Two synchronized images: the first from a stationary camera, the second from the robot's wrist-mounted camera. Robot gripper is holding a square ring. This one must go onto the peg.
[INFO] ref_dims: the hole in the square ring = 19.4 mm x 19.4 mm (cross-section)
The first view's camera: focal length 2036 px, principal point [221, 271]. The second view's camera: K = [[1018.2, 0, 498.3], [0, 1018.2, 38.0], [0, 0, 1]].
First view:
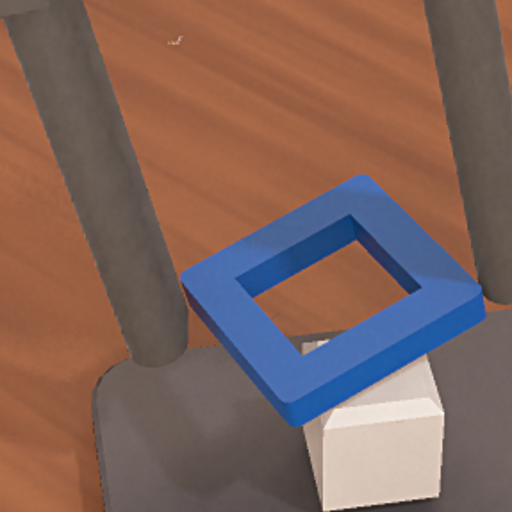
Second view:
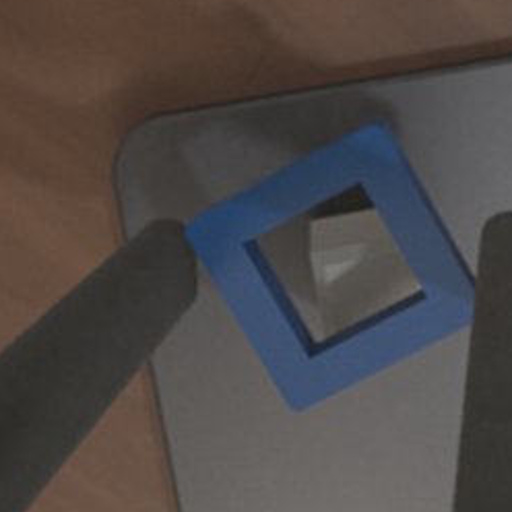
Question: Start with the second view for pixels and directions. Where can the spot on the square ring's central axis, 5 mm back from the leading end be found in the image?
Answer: [335, 270]

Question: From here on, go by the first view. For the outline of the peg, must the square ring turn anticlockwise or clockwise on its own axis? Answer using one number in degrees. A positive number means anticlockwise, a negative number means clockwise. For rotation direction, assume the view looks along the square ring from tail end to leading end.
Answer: -20

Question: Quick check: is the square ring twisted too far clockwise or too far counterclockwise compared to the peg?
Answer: counterclockwise

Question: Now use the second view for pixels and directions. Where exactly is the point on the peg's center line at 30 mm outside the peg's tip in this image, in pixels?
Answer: [389, 385]

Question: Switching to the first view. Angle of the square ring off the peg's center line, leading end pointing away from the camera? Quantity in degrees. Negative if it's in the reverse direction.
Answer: +2

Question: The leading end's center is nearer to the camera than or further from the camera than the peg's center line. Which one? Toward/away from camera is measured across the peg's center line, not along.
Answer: further

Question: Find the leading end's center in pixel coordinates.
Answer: [333, 308]

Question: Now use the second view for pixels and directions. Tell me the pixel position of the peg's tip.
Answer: [374, 298]

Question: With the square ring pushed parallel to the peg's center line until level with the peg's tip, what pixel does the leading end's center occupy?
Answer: [340, 249]

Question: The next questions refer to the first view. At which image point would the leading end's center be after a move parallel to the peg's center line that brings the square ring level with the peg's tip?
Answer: [333, 329]

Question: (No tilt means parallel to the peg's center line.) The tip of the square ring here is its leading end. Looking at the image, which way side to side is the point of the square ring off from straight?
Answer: Right

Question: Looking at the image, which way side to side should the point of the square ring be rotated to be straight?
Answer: Left

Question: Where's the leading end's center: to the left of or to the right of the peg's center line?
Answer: left

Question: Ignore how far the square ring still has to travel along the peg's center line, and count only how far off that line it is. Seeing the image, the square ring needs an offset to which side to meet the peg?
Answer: The right

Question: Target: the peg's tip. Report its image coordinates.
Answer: [372, 368]

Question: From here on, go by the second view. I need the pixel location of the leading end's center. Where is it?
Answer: [341, 258]

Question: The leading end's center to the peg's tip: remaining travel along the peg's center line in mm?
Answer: 4 mm

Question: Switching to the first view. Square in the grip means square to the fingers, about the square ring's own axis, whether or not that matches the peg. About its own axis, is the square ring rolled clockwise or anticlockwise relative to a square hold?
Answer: anticlockwise

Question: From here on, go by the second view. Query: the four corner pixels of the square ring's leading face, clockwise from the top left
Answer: [192, 215], [382, 113], [488, 301], [301, 397]

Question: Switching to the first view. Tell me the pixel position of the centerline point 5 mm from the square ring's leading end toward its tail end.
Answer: [327, 284]
